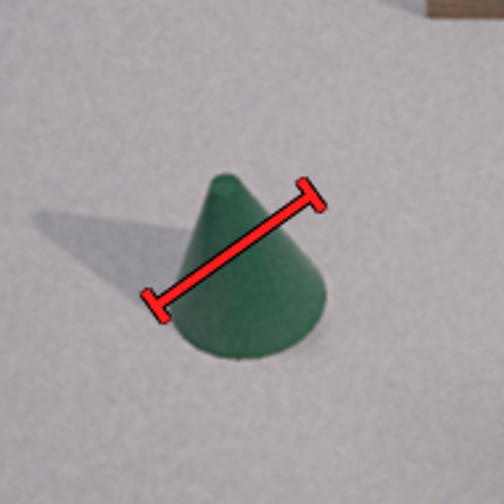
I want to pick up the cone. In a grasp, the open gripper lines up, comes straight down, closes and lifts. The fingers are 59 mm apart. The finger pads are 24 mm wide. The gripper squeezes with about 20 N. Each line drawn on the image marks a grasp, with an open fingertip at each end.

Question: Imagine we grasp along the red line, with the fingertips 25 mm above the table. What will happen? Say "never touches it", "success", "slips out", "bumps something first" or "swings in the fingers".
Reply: success
